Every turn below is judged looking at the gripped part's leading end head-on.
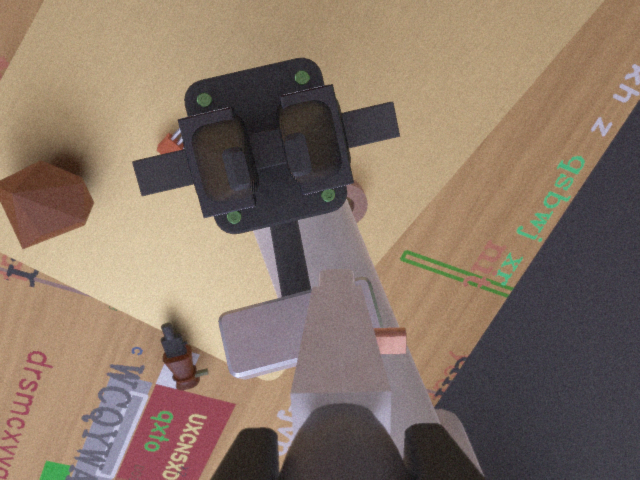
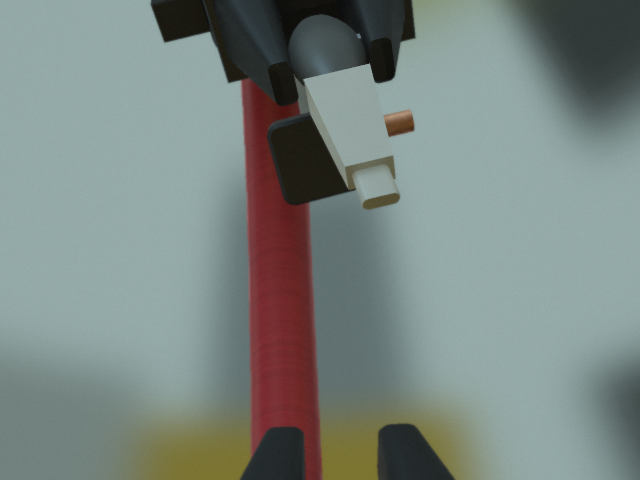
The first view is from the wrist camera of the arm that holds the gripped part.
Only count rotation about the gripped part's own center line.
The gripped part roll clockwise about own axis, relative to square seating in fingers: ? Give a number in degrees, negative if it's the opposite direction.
1
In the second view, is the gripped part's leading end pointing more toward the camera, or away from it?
Toward
